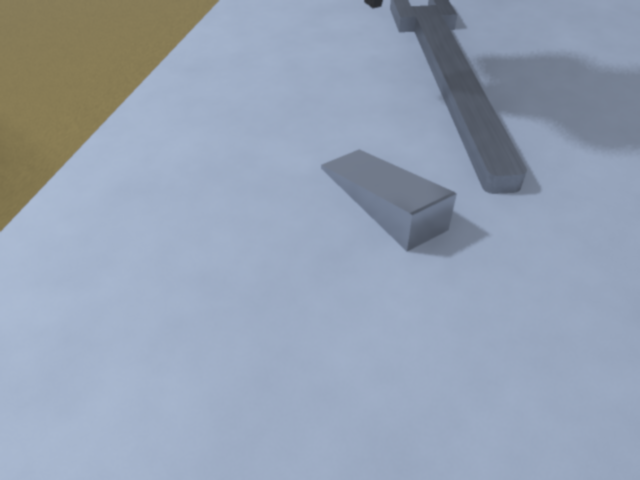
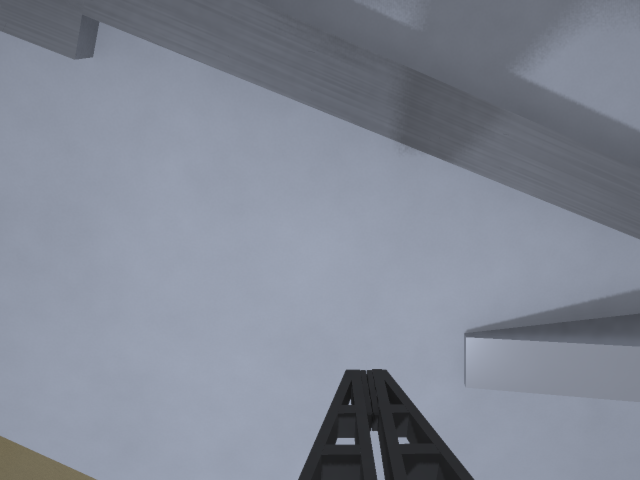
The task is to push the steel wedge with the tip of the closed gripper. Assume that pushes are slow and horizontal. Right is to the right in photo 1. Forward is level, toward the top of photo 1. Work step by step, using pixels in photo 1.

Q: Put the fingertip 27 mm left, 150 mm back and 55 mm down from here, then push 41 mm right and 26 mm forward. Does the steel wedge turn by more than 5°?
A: Center of mass: (393, 196)
Path: (335, 232) to (410, 197)
Looking along the push, its line passes 10 mm right of the center of mass.
Pushing on the right turns it counterclockwise.
Answer: Yes.
